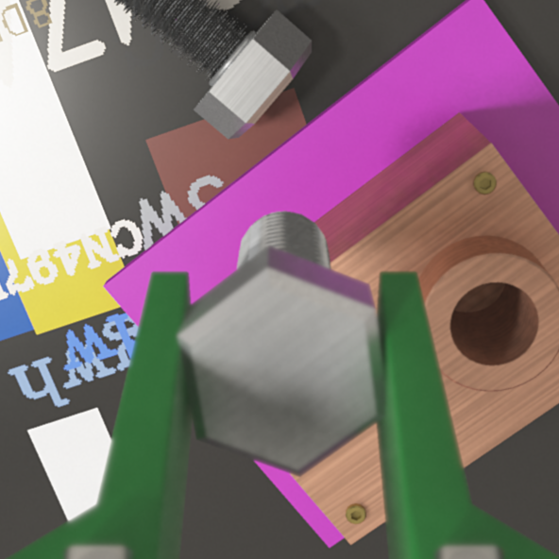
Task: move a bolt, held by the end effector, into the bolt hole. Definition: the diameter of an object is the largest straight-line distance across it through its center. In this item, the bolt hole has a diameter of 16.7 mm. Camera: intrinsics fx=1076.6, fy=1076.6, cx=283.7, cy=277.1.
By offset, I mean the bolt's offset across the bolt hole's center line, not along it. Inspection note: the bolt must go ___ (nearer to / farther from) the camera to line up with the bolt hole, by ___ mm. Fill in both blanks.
Farther from, 26.5 mm
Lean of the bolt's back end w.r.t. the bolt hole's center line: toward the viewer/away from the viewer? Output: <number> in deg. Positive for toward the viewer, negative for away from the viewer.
-1
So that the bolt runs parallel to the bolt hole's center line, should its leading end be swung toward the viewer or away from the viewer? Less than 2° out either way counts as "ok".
ok
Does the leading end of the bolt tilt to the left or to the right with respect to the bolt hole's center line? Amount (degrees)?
Left, 1°
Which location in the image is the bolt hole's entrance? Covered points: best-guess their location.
(494, 324)
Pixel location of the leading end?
(284, 252)
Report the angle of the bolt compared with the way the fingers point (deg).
21°
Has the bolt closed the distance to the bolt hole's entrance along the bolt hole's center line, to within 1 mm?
No
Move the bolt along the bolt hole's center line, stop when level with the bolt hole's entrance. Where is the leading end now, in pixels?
(284, 240)
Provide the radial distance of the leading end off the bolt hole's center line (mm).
42.5 mm
